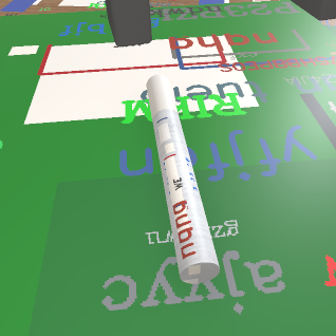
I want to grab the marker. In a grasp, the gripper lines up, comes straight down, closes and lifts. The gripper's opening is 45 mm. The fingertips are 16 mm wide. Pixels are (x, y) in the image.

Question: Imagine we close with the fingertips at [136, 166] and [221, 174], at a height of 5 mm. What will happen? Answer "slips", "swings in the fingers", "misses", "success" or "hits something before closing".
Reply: success
